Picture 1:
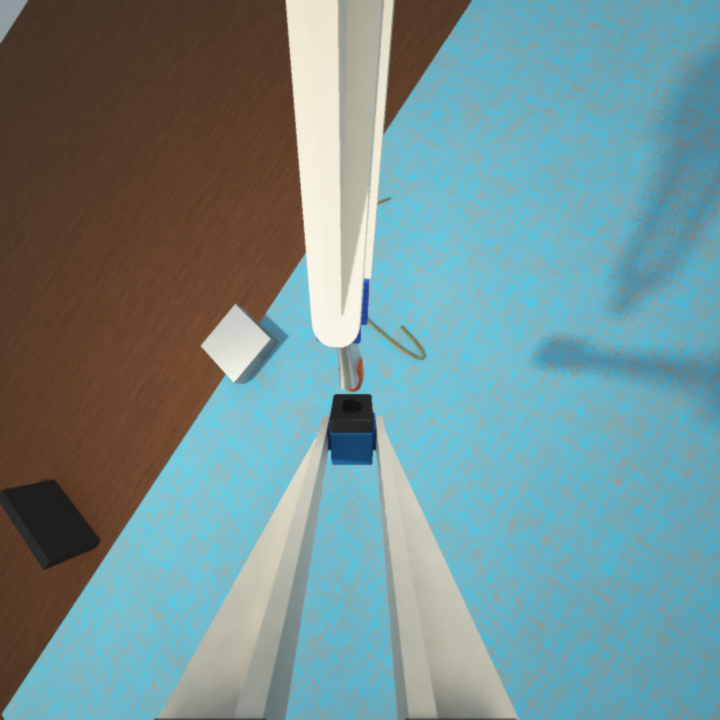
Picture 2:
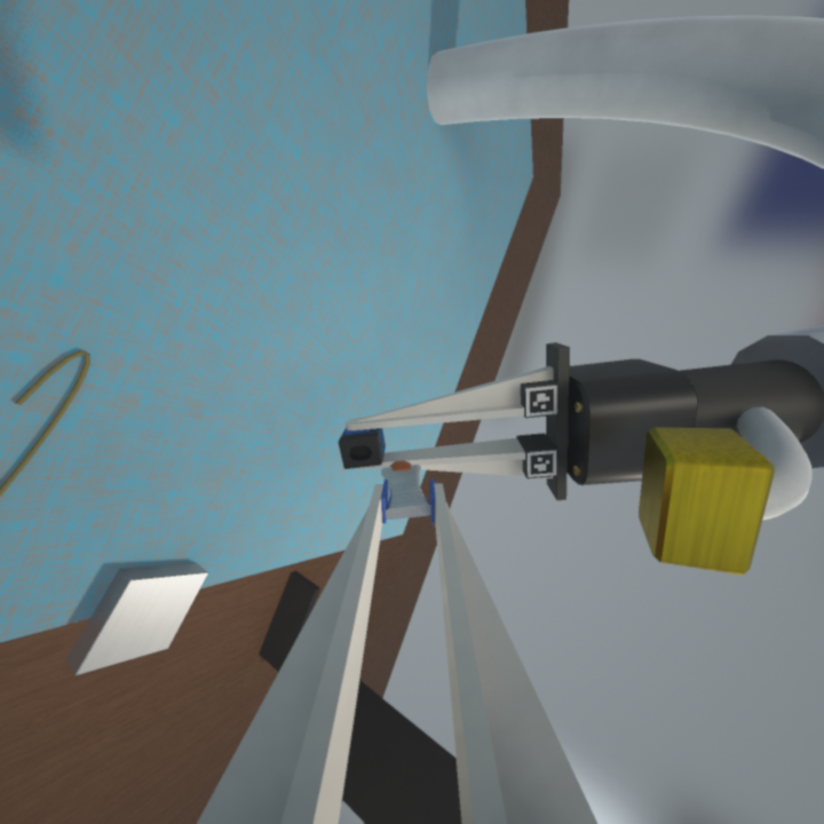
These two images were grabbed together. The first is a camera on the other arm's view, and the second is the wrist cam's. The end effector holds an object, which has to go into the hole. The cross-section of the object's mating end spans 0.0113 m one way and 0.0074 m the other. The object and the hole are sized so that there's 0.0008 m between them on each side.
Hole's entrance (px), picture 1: (352, 405)
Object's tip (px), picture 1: (354, 385)
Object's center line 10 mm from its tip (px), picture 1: (349, 359)
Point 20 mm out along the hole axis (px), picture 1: (351, 364)
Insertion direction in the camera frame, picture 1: [0.00, 0.93, 0.37]
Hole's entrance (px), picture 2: (360, 453)
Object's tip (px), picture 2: (399, 464)
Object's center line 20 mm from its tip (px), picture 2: (405, 491)
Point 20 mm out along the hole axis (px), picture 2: (353, 471)
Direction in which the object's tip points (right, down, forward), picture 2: [-0.14, -0.42, 0.90]
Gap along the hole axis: 21.9 mm
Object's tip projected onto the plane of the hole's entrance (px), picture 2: (401, 445)
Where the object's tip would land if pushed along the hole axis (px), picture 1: (354, 439)
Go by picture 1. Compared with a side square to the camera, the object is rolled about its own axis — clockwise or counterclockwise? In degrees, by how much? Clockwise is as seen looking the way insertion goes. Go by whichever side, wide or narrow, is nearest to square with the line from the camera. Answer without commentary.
Clockwise, 13 deg
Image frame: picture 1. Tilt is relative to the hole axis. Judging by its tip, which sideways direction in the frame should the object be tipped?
Left
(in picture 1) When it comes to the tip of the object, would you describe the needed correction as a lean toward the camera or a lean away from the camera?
Toward
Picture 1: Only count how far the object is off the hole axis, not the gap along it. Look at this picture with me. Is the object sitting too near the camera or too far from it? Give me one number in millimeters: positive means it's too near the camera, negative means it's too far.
+23.4 mm
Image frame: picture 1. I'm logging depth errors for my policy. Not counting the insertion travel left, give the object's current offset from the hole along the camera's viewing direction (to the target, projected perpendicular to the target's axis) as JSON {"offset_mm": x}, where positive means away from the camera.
{"offset_mm": -23.4}
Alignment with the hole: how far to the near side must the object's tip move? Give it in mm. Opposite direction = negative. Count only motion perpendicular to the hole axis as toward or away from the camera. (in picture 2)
-9.8
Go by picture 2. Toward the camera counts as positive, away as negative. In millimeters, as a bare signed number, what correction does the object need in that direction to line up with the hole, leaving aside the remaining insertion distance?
-9.8
